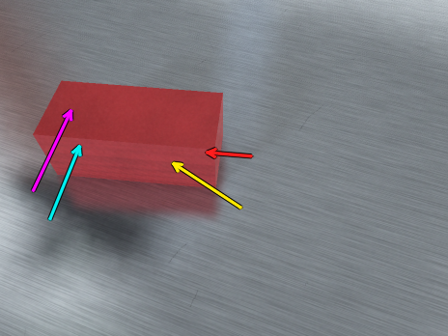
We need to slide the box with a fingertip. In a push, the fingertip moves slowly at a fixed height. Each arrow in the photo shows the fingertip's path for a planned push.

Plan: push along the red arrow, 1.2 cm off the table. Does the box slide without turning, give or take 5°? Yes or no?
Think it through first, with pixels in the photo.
The push goes from (251, 156) to (207, 152).
In the photo, it goes mostly left.
The center of mass is at (138, 134). Projected to the push's height, it's at (140, 141).
The push's line passes through the center of mass.
Pushing left, through the center of mass, slides it with almost no turn.
Answer: Yes
